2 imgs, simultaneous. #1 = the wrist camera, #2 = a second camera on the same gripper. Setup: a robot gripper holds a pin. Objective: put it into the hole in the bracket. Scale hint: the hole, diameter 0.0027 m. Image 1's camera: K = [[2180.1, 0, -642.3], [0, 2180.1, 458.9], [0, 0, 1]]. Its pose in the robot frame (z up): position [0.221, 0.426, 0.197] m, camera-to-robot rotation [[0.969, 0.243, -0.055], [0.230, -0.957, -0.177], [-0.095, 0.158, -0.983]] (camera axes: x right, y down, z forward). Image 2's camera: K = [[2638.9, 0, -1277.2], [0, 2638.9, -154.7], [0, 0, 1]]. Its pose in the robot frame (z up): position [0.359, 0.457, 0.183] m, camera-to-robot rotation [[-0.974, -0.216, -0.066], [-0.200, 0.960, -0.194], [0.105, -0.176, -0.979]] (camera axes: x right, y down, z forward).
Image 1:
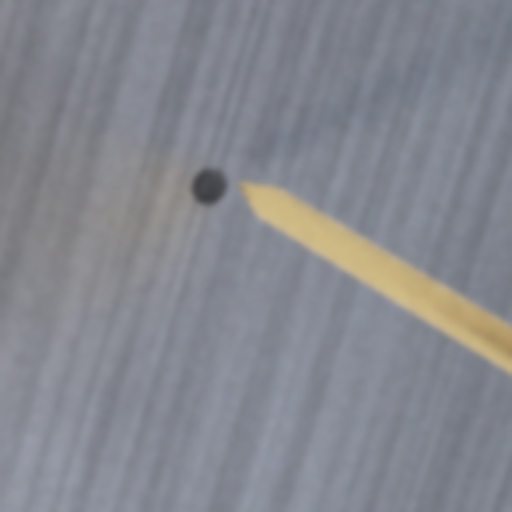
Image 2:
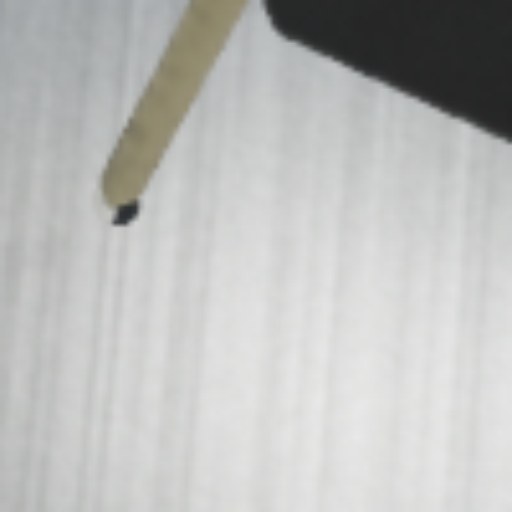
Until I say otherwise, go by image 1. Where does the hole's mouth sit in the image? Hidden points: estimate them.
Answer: [209, 186]
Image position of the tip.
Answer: [240, 184]
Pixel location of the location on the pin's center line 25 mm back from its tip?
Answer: [490, 336]
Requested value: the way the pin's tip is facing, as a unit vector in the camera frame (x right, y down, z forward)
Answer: [-0.25, -0.47, 0.85]
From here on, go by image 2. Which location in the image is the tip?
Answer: [110, 206]
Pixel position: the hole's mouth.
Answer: [116, 203]
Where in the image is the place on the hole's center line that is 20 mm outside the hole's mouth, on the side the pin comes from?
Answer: [275, 168]
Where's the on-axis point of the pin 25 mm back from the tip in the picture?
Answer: [207, 23]
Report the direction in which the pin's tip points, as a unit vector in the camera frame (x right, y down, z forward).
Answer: [0.25, 0.47, 0.84]
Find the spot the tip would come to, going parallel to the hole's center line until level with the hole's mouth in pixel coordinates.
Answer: [96, 209]
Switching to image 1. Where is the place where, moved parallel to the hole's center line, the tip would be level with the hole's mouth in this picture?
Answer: [225, 181]
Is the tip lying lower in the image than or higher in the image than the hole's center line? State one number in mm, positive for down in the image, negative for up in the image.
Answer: -0.5
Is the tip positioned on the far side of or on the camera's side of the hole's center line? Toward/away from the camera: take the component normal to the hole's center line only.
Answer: far side
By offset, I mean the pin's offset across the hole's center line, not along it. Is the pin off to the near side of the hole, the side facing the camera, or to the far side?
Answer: far
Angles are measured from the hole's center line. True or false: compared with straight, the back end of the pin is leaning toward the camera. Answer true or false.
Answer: false
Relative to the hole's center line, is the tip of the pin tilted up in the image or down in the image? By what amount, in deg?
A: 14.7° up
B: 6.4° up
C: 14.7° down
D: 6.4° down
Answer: A
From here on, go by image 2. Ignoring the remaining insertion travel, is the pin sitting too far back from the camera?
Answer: No.
